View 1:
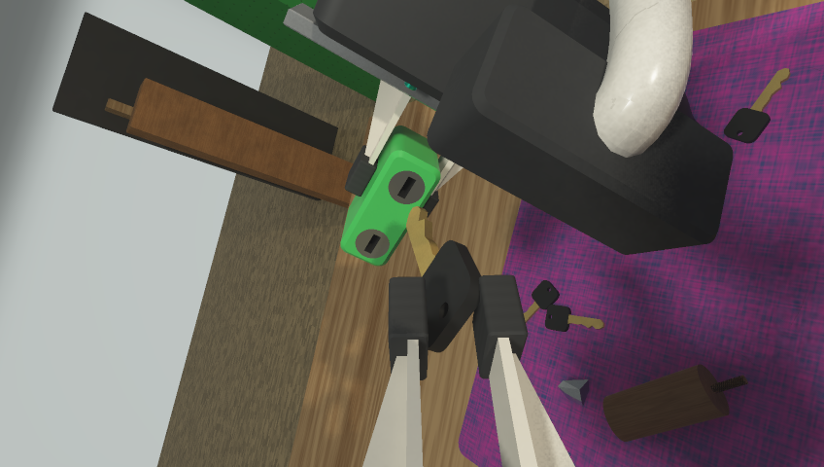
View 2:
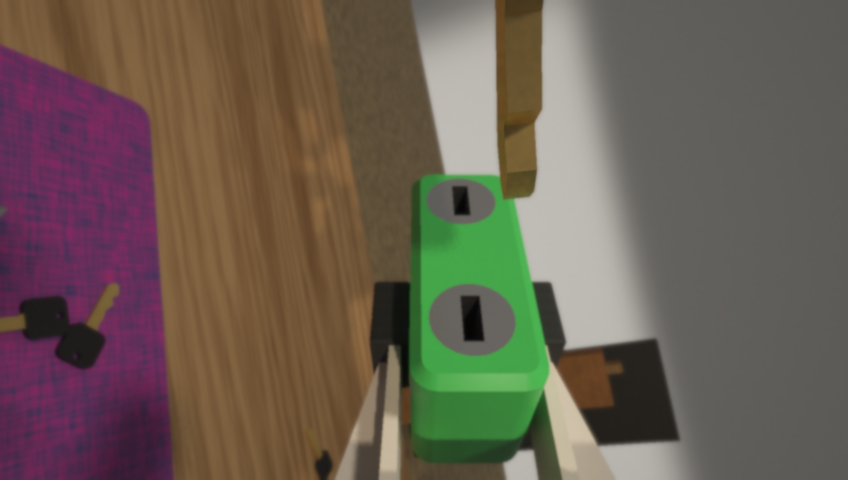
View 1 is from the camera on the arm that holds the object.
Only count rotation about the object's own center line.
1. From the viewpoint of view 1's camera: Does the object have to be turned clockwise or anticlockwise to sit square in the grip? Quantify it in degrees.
30.0 degrees anticlockwise
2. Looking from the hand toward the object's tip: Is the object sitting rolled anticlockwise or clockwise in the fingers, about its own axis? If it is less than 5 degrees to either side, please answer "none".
clockwise
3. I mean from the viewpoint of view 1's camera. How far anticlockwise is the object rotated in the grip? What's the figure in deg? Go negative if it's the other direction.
-30.0
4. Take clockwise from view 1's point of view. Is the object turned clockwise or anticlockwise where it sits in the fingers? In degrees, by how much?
30.0 degrees clockwise
